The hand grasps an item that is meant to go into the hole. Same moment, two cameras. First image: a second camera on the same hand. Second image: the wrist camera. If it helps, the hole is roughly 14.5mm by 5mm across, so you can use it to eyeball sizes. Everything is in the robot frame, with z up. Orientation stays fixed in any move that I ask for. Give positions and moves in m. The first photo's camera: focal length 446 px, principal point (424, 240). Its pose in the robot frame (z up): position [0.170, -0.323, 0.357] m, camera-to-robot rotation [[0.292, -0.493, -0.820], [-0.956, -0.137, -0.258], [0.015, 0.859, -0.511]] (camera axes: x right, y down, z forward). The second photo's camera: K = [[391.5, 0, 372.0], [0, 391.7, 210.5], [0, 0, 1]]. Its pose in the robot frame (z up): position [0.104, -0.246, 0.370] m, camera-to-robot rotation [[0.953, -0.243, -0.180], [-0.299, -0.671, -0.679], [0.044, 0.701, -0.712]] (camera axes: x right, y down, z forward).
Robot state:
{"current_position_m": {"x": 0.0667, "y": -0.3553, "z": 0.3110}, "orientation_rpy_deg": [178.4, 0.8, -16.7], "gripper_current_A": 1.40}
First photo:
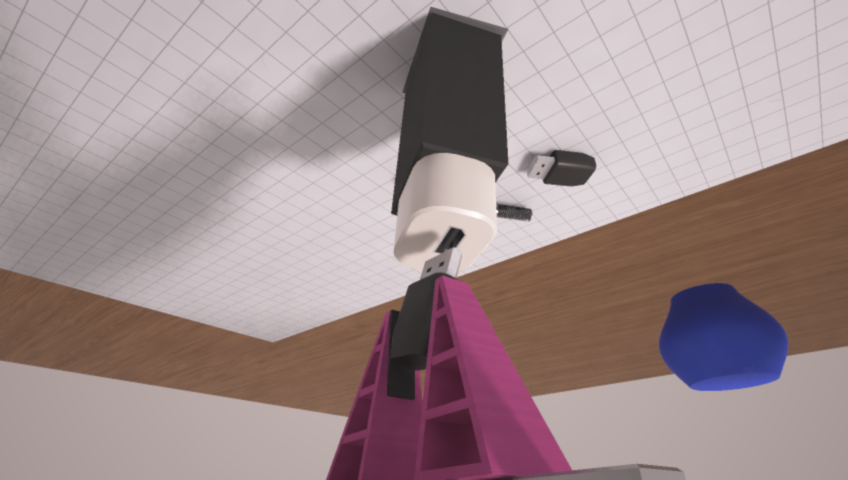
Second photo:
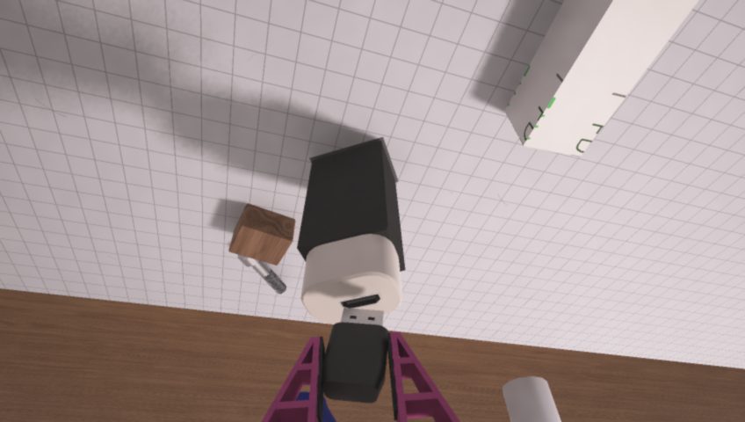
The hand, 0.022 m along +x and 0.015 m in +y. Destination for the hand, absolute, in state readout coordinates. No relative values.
{"x": 0.0887, "y": -0.3403, "z": 0.3110}
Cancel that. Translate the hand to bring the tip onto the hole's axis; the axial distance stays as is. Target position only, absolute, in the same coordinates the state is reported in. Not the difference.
{"x": 0.0650, "y": -0.3572, "z": 0.3111}
